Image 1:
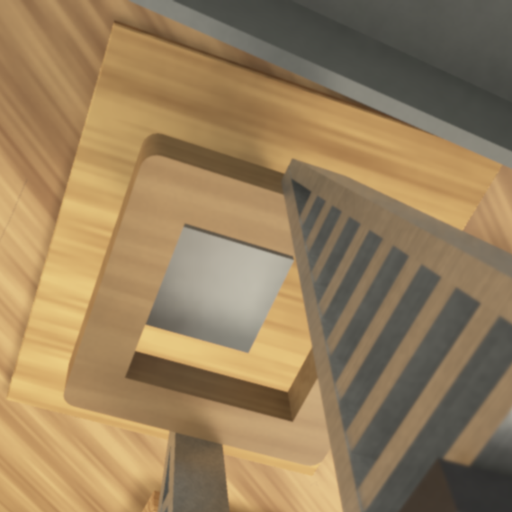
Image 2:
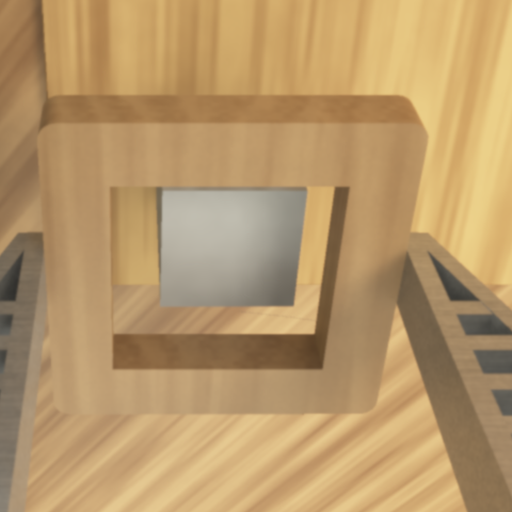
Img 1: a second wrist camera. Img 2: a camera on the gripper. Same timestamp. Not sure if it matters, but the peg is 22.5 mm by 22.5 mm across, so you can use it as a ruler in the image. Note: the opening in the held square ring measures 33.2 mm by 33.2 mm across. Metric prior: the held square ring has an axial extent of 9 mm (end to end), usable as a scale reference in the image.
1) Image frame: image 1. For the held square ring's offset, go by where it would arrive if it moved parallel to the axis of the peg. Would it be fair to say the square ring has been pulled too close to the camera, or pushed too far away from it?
pulled
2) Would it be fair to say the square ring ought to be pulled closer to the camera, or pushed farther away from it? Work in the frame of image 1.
pushed
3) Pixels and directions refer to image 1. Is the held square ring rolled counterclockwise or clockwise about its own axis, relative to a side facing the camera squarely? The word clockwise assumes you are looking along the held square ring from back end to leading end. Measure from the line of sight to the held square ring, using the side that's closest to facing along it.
Clockwise
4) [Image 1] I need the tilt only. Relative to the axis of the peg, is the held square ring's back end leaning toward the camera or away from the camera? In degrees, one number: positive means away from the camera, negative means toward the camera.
0
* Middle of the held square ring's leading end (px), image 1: [240, 302]
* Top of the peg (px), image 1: [215, 292]
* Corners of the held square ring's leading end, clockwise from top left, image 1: [147, 128], [438, 222], [312, 437], [65, 373]
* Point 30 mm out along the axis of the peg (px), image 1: [222, 393]
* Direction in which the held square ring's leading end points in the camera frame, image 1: [0.00, -0.59, 0.81]
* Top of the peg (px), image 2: [230, 251]
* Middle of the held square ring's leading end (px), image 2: [219, 250]
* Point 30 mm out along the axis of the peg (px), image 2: [248, 372]
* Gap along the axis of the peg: 5.3 mm
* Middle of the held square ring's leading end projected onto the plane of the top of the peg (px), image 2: [216, 231]
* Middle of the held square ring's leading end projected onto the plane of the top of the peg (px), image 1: [238, 287]
